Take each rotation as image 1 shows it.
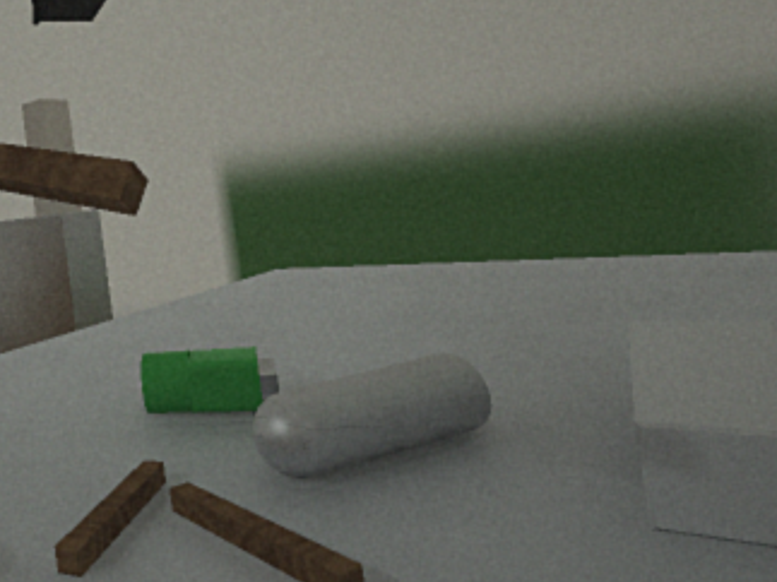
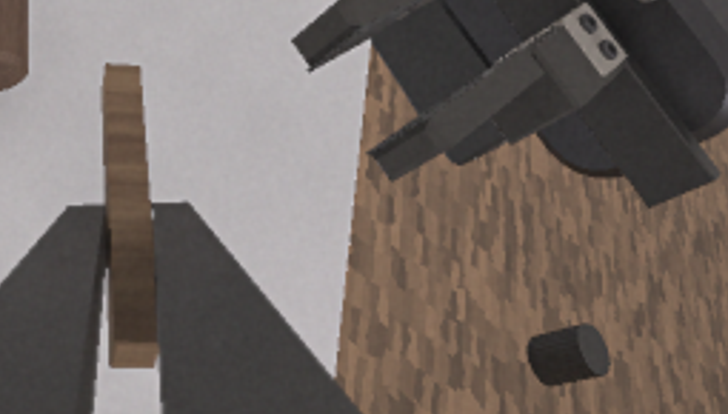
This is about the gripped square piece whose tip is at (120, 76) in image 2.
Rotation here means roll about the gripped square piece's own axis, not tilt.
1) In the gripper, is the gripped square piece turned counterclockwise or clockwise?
Counterclockwise
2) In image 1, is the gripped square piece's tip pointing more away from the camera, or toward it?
Toward
